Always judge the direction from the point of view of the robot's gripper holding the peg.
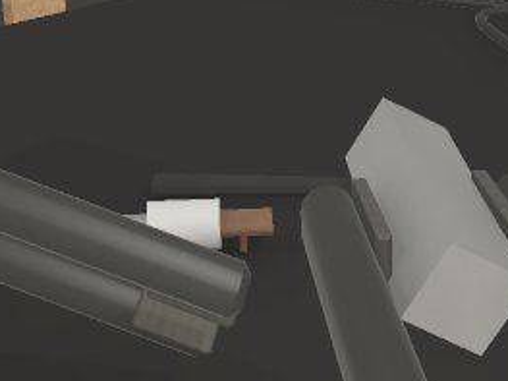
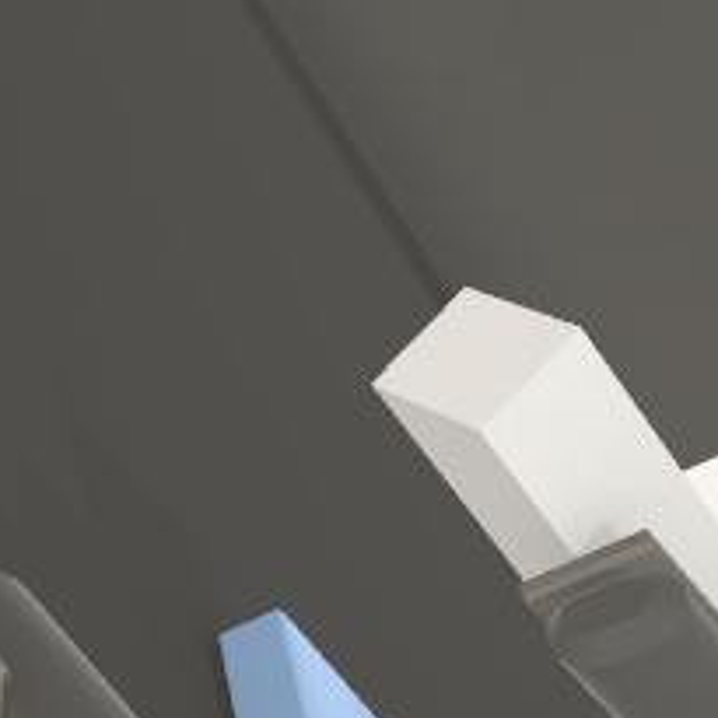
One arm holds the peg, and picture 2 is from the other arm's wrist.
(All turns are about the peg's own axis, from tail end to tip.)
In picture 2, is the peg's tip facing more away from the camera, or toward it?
Toward
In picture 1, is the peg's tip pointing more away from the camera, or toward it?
Away
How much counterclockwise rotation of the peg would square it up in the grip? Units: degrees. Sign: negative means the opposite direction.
31
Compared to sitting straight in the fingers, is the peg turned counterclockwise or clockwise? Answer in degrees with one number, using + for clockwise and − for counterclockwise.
31
